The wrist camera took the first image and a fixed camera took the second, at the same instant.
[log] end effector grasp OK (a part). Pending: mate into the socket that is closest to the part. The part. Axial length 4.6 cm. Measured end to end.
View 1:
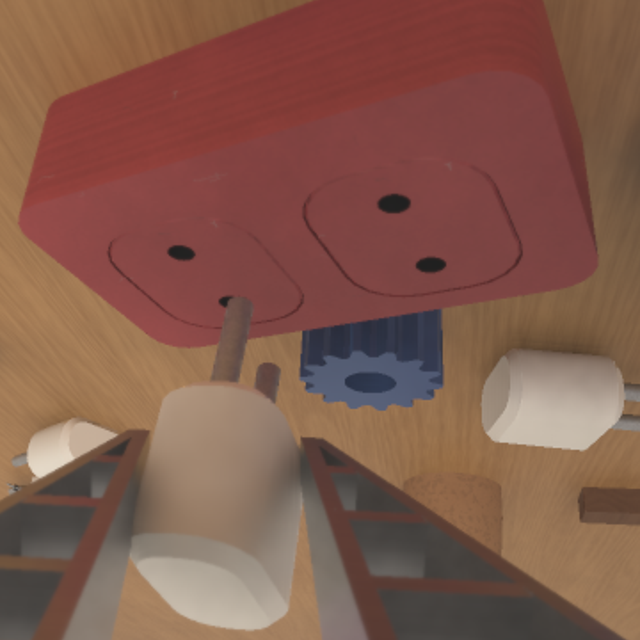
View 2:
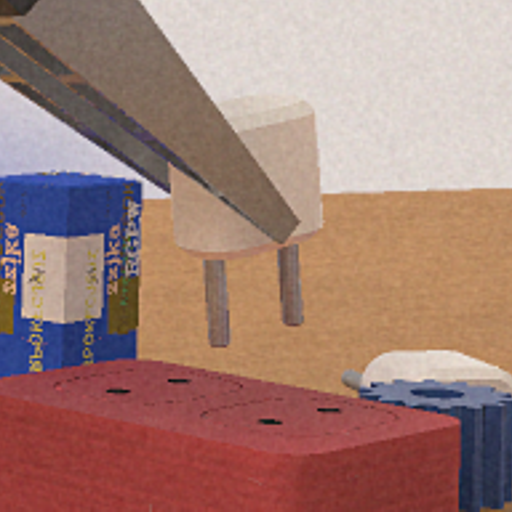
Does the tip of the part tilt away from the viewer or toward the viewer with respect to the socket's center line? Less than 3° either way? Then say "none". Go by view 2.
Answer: away
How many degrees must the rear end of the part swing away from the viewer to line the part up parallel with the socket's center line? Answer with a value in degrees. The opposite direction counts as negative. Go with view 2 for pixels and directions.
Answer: 7
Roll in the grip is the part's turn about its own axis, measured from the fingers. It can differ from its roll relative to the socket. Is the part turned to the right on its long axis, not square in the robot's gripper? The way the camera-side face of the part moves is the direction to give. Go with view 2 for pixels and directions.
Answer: yes
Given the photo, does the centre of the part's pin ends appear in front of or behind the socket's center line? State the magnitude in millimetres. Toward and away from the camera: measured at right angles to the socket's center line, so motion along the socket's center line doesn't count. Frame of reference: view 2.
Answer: behind, 7 mm
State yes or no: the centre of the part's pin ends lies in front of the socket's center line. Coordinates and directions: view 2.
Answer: no
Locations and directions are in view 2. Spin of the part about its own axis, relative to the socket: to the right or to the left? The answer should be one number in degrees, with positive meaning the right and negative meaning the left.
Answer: -11
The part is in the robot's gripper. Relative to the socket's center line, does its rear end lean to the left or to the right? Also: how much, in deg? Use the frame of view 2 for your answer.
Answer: left, 6°
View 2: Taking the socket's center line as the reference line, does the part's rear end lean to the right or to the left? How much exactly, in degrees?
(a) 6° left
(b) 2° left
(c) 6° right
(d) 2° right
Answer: a
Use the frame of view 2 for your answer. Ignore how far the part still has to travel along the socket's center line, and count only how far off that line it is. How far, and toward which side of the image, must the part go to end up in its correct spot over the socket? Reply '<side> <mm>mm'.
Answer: right 9mm
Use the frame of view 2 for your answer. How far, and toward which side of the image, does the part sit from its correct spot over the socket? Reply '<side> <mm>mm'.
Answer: left 9mm
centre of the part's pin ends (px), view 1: (256, 336)
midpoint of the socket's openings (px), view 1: (207, 278)
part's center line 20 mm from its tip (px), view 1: (236, 435)
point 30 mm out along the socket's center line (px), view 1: (187, 425)
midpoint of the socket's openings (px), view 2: (300, 416)
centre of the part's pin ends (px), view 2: (257, 334)
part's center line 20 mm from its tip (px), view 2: (249, 236)
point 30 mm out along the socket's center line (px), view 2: (304, 262)
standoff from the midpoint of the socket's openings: 14 mm
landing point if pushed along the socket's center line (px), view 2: (254, 406)
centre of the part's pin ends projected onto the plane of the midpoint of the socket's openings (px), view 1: (262, 268)
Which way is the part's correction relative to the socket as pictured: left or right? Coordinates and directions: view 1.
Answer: Left
